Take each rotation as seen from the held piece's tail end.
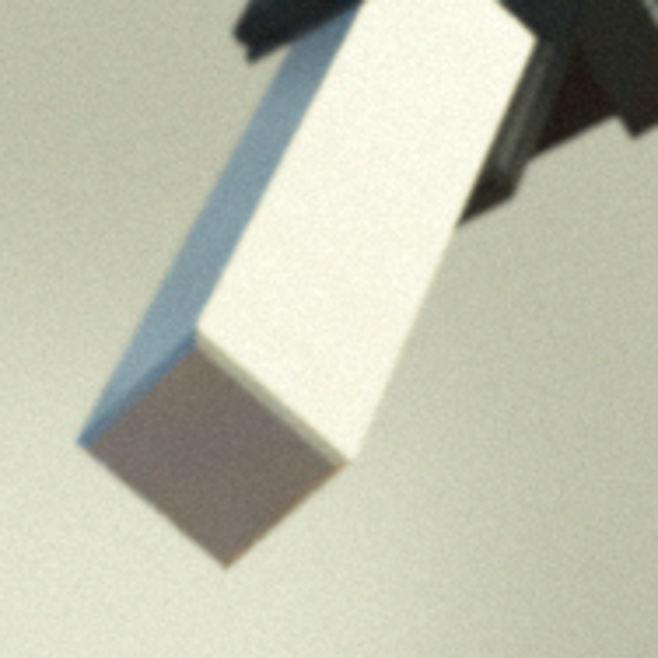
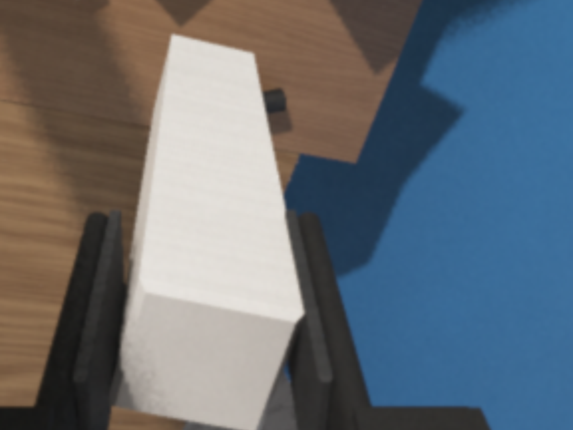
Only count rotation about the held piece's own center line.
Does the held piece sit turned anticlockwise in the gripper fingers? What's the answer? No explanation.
no
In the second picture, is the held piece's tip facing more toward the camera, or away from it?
away
